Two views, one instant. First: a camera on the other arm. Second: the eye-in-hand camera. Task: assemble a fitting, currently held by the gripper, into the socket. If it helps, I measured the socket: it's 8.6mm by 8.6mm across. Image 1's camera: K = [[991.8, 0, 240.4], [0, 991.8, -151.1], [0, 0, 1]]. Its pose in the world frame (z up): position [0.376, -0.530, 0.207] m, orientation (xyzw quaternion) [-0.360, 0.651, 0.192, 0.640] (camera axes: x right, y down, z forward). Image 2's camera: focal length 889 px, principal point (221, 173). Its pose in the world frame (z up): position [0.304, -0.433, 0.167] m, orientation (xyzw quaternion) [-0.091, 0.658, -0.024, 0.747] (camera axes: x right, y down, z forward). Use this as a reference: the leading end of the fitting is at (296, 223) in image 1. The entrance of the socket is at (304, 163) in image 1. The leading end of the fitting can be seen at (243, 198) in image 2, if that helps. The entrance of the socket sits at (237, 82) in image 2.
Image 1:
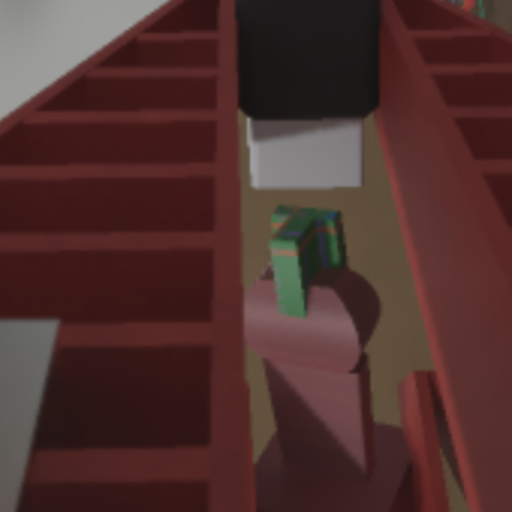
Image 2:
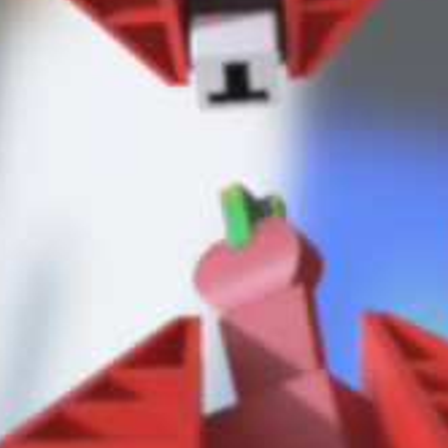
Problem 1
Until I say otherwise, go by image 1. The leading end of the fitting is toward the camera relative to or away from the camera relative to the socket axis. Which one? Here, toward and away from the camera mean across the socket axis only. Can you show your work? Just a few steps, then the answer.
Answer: Image 1: tip at (296, 223), socket at (304, 163)
Image 2: tip at (243, 198), socket at (237, 82)
Let g be the gap along the axis, d the offset away from image 1's camera, and s the offset to the right in image 1
s ≈ -0.9 mm
In image 1 it looks 6.8 mm out along the axis: 0.92 g - 0.4 d = 6.8
In image 2 it looks 16.0 mm out along the axis: 0.75 g + 0.66 d - 0.07 s = 16.0
Solving: g = 12.0 mm, d = 10.5 mm
=> Away

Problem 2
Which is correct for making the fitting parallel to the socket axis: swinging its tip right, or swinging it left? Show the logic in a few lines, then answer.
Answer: Tip at (296, 223)
30 mm back along its center line: (328, 454)
If it were straight, that would be at (296, 456)
The difference has a component of 31.9 px right
At about 8.17 px/mm, that's 31.9 / 8.17 = 3.9 mm
Its back end leans asin(3.9 / 30) = 7° that way, so its tip points left
=> Right

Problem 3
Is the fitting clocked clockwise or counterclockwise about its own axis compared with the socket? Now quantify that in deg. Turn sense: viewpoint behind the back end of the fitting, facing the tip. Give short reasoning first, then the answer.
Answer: Across its tip, its midline runs from (266, 220) to (327, 226)
Matched to the socket, that would run from (263, 228) to (329, 219)
So it's rolled about 27° counterclockwise
=> 27 deg counterclockwise
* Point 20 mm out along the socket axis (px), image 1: (304, 338)
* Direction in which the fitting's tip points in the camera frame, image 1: [-0.14, -0.99, -0.10]
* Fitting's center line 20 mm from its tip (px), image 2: (269, 328)
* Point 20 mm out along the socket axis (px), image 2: (242, 204)
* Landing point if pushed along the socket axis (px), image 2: (240, 130)
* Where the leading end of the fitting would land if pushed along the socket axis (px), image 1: (295, 126)
